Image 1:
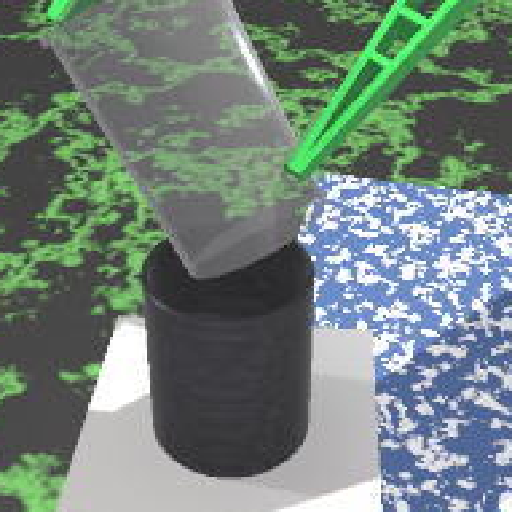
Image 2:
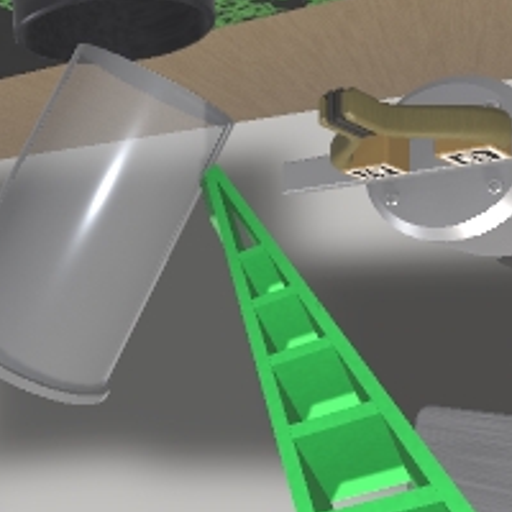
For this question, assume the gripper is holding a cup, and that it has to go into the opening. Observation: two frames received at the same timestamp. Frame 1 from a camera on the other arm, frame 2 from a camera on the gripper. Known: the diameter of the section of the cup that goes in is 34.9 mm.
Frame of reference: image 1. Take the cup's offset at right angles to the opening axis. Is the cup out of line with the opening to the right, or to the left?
right
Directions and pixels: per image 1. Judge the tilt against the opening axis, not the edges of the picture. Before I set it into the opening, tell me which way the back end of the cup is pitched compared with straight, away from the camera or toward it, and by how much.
Away from the camera by 18°
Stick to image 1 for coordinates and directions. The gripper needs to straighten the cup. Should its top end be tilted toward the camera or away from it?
toward
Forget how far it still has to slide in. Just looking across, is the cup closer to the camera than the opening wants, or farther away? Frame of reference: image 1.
closer
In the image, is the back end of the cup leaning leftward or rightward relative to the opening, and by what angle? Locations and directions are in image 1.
Leftward, 27°
